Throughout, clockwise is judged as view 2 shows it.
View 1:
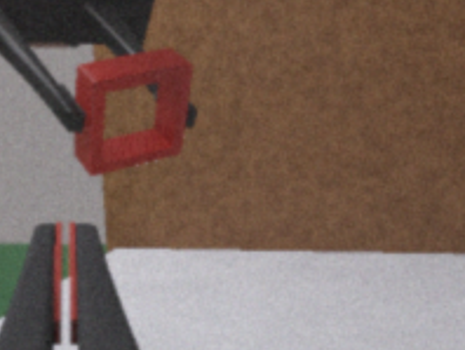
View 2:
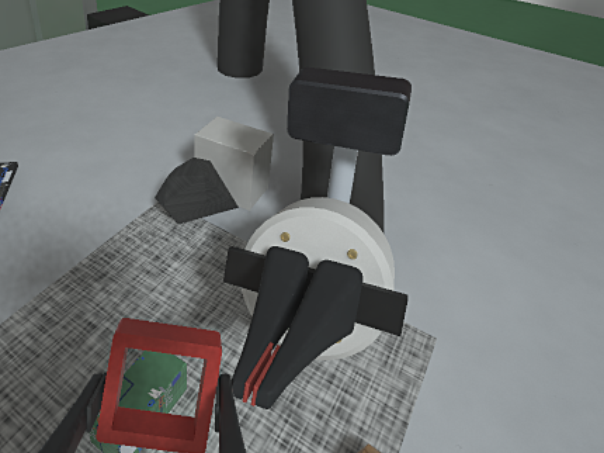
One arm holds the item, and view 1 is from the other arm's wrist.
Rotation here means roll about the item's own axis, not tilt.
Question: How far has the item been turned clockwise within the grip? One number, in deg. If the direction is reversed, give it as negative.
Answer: 9.6

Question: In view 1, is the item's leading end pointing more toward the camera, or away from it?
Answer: toward

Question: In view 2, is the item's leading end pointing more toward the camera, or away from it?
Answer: away

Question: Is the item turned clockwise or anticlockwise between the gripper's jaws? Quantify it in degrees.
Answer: 9.6° clockwise
